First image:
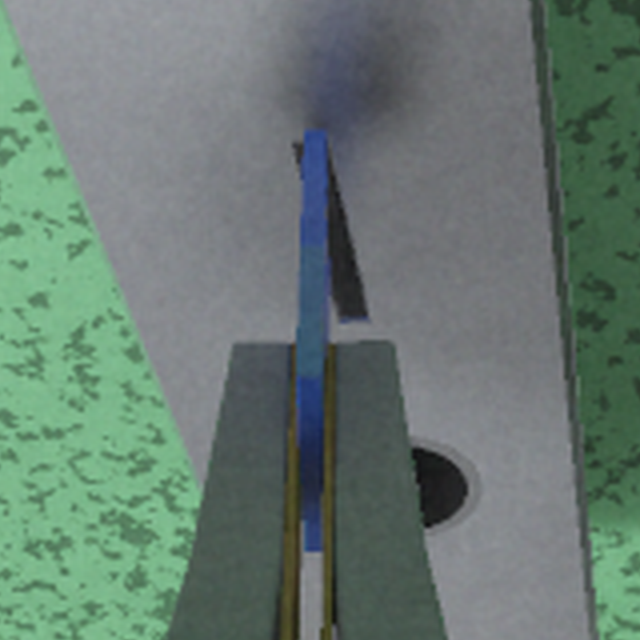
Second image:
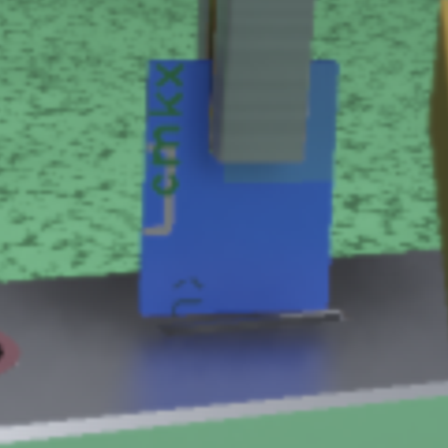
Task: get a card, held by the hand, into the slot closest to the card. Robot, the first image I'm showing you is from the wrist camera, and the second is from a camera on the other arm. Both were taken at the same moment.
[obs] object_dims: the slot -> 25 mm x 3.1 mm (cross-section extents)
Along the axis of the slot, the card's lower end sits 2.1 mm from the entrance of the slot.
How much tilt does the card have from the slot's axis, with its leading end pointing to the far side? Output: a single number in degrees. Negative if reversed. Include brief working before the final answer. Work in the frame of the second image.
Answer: If it were straight, the card would be seen about 71° from end-on
It's seen about 73° from end-on
Its back end leans 73 - 71 = 2° to the far side, so its leading end points to the near side
=> -2

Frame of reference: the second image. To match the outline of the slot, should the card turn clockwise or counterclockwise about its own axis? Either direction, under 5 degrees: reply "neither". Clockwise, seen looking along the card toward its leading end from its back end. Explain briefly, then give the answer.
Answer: Across its leading end, its midline runs from (139,313) to (324,308)
Matched to the slot, that would run from (143,318) to (319,304)
So it's rolled about 10° clockwise
=> Counterclockwise

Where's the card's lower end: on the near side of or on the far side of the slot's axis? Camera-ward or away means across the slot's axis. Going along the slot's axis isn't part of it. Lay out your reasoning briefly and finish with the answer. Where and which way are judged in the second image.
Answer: The second image: leading end at (233,311), slot at (256,322)
The first image: leading end at (317,224), slot at (334,237)
Let g be the gap along the axis, d the offset away from the second image's camera, and s the offset to the right in the second image
s ≈ -3.0 mm
In the second image it looks 1.2 mm out along the axis: 0.94 g + 0.33 d = 1.2
In the first image it looks -1.8 mm across the axis (right is positive): 0.98 d - 0.18 s = -1.8
Solving: g = 2.1 mm, d = -2.4 mm
=> Near side

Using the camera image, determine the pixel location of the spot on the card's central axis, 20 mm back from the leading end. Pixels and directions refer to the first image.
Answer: (314,368)

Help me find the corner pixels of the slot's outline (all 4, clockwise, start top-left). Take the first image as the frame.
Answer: (296,144), (326,141), (368,318), (341,321)

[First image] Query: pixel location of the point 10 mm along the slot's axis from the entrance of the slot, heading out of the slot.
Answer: (328,304)

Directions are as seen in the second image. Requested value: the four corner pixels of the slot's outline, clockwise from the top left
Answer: (160,325), (339,310), (350,318), (169,334)

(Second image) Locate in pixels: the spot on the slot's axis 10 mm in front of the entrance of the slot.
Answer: (261,246)

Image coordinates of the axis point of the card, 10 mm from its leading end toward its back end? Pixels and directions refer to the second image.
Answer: (236,233)

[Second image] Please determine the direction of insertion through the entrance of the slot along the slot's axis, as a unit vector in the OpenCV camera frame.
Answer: [-0.06, 0.98, 0.17]

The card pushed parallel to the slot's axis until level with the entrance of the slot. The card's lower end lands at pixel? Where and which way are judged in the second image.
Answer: (232,326)

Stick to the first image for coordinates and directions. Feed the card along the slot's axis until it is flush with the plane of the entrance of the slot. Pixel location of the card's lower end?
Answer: (319,211)
